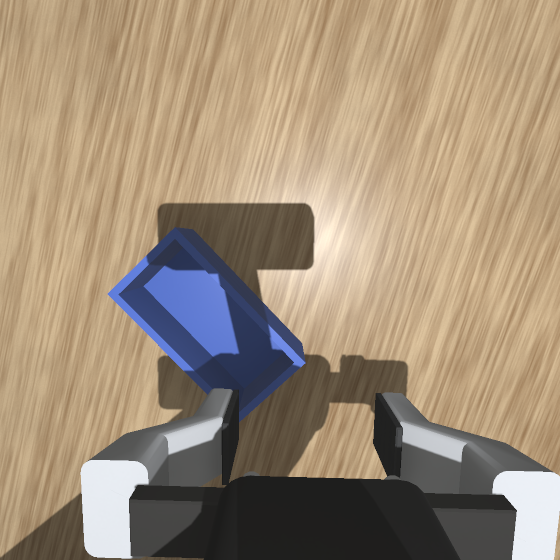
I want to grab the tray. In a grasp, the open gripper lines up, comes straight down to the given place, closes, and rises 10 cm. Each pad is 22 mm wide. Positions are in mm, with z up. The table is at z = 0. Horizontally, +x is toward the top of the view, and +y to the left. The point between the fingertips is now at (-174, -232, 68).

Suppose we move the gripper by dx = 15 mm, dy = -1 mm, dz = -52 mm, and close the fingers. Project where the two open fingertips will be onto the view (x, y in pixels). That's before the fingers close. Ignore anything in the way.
(253, 341) and (353, 343)

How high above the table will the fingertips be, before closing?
16 mm

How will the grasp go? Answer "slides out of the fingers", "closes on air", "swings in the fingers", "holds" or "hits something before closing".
holds
